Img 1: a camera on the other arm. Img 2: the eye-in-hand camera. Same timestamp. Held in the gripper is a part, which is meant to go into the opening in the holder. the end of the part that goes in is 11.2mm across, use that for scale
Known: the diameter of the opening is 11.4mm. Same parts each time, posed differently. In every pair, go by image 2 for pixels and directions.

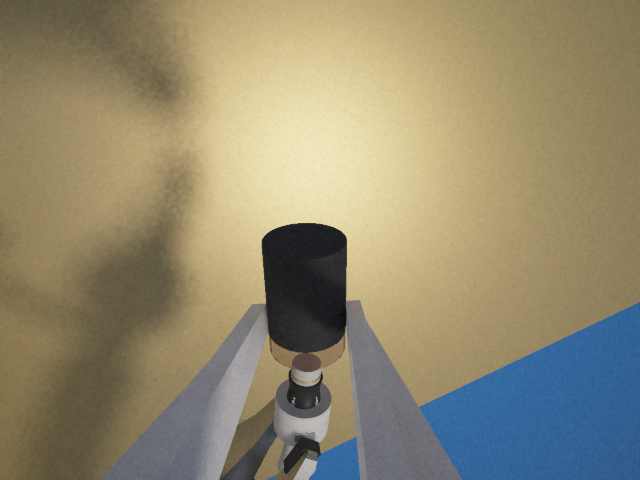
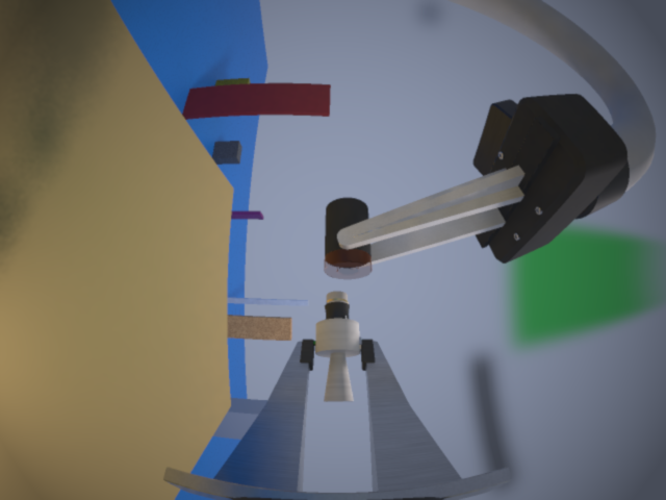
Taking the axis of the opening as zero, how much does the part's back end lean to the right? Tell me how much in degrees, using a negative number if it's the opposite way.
+1

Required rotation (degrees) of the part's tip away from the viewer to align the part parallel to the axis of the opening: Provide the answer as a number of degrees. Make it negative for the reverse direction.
-6
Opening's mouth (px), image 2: [348, 271]

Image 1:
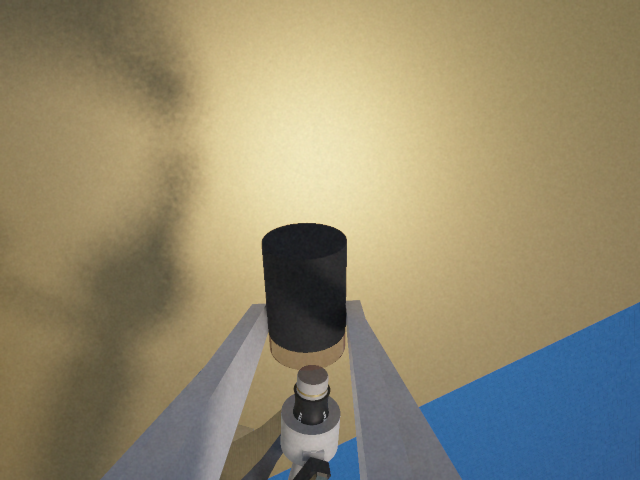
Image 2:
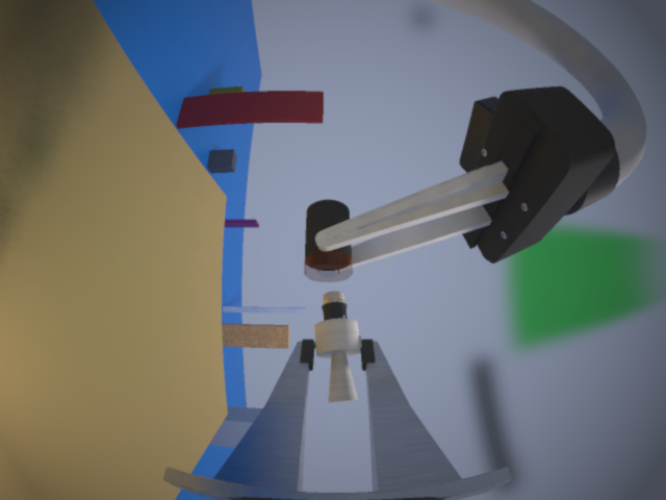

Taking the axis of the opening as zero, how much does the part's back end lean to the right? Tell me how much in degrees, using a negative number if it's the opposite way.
+4

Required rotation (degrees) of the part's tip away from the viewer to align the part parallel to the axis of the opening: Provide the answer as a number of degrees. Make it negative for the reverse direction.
-4

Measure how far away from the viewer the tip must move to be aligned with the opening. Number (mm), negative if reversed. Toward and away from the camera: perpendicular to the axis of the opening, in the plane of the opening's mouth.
-1.3
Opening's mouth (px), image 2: [328, 274]

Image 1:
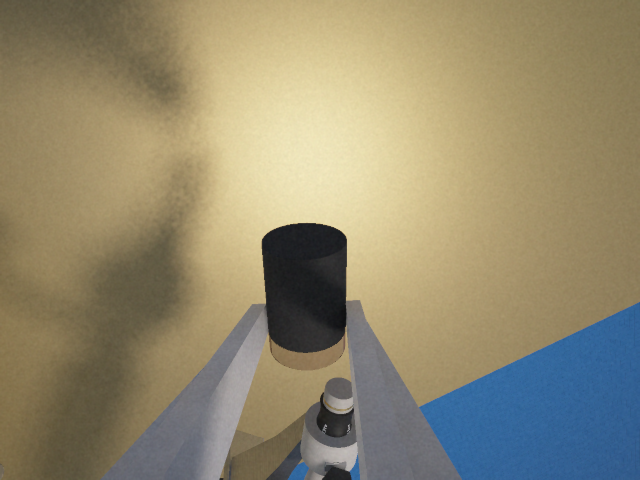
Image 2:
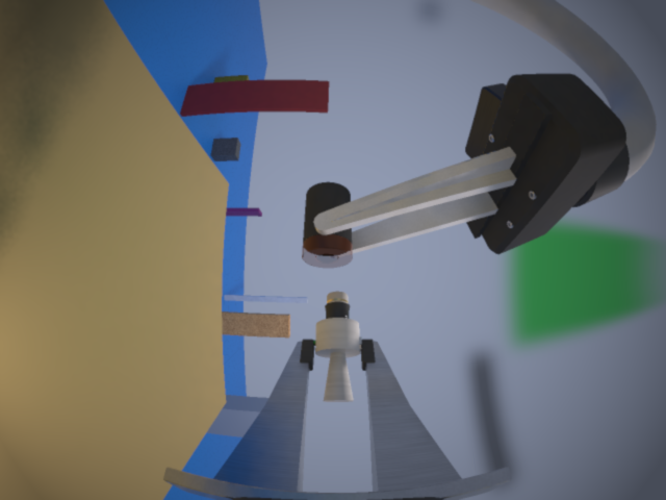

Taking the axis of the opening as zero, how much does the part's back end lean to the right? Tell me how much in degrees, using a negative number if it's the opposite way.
0

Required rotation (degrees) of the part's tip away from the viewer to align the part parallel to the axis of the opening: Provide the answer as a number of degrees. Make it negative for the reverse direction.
-8

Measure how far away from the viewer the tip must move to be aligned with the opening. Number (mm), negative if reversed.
-10.8
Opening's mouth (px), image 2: [327, 259]

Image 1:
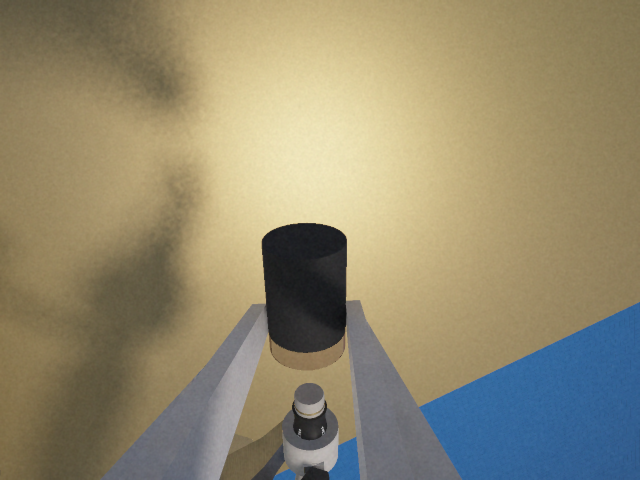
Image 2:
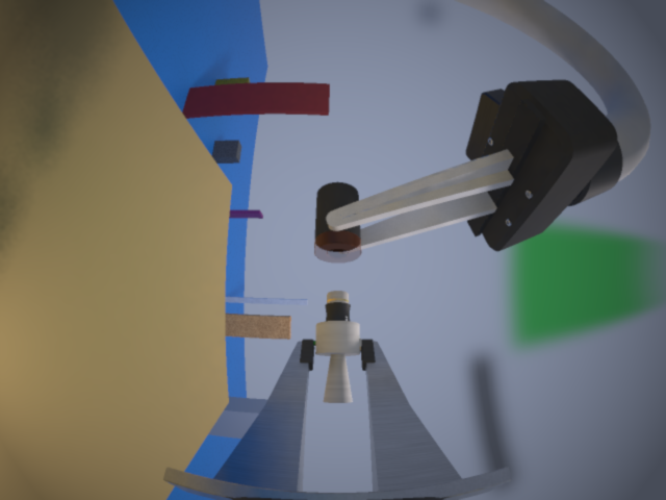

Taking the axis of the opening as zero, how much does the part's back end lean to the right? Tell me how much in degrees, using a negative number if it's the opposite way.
0

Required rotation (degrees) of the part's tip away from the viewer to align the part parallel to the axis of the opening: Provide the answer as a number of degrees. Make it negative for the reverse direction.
0

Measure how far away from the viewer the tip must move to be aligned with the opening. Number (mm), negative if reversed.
0.0
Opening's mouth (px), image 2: [337, 254]
